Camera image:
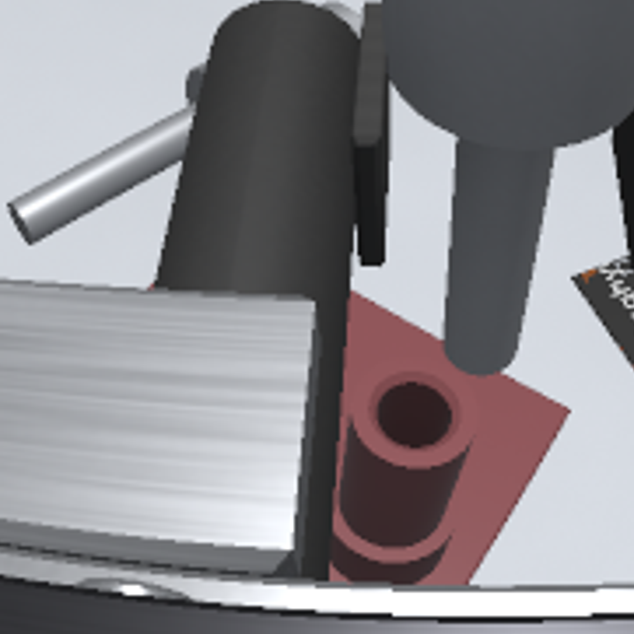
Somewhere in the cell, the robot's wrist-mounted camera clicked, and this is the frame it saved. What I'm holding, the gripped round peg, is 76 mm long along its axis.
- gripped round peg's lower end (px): (480, 342)
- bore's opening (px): (415, 410)
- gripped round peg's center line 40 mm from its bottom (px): (514, 78)
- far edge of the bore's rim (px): (424, 379)
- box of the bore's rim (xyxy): [377, 378, 452, 444]
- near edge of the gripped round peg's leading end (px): (471, 374)
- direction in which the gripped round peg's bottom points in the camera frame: [0.01, 0.68, 0.73]
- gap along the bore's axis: 7 mm
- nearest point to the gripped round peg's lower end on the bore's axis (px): (423, 377)
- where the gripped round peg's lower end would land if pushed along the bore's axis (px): (469, 377)
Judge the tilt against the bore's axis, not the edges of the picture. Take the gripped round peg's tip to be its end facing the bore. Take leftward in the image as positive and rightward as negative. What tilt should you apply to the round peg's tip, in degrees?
5°
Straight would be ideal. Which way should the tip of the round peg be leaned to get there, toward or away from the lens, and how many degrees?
Toward the lens, 4°
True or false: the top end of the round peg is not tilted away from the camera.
True
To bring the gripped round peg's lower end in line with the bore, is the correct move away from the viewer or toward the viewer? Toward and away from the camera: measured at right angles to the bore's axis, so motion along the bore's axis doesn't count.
toward
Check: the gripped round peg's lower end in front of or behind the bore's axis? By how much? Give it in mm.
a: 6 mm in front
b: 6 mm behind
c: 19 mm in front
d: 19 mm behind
b
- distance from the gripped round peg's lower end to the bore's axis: 8 mm
